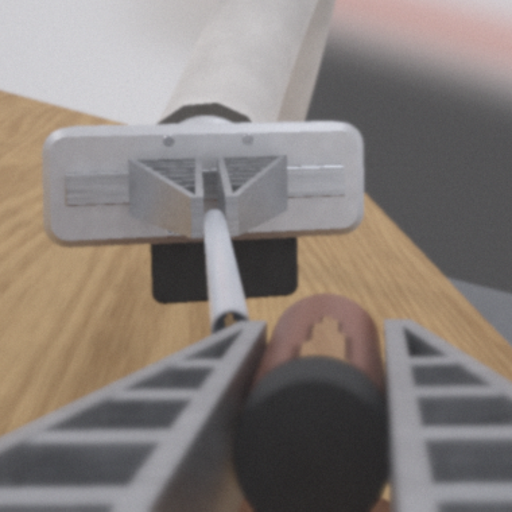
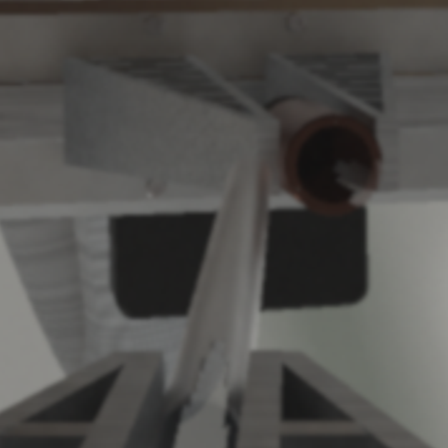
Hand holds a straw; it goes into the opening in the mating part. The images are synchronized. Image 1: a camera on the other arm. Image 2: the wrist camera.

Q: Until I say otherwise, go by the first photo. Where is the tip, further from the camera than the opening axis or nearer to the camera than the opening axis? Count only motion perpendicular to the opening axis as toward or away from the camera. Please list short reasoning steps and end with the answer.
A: Tip at [231, 329], opening at [325, 348]
Gap along the axis ≈ 11.9 mm
Pushed straight in, it lands at [219, 350]
Its miss has a component of 36.2 px further from the camera
Scale that way ≈ 6.56 px/mm
Offset = 36.2 / 6.56 = 5.5 mm
Answer: Further
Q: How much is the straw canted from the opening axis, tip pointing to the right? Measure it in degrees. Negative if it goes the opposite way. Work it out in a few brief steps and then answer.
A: Tip at [231, 329]
50 mm back along its center line: [221, 269]
If it were straight, that would be at [264, 269]
The difference has a component of 40.2 px to the left
At about 4.4 px/mm, that's 40.2 / 4.4 = 9.1 mm
Its back end leans asin(9.1 / 50) = 10° that way, so its tip points to the right
Answer: 10
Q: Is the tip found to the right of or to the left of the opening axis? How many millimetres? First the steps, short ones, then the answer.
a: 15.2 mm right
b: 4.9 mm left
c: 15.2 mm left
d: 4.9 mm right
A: Tip at [231, 329], opening at [325, 348]
Gap along the axis ≈ 11.9 mm
Pushed straight in, it lands at [219, 350]
Its miss has a component of 99.8 px to the left
Scale that way ≈ 6.57 px/mm
Offset = 99.8 / 6.57 = 15.2 mm
Answer: c
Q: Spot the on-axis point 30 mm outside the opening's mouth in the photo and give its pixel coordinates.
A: [331, 301]
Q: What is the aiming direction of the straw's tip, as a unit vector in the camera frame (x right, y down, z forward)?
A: [0.20, 0.01, -0.98]
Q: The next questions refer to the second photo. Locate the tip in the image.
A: [250, 177]
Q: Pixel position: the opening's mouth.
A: [334, 164]
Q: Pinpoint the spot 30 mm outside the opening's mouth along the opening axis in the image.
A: [378, 190]
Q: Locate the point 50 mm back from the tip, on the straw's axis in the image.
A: [239, 236]
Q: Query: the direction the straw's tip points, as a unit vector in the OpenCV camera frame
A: [0.02, 0.00, 1.00]
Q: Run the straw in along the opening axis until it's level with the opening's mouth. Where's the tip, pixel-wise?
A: [238, 167]
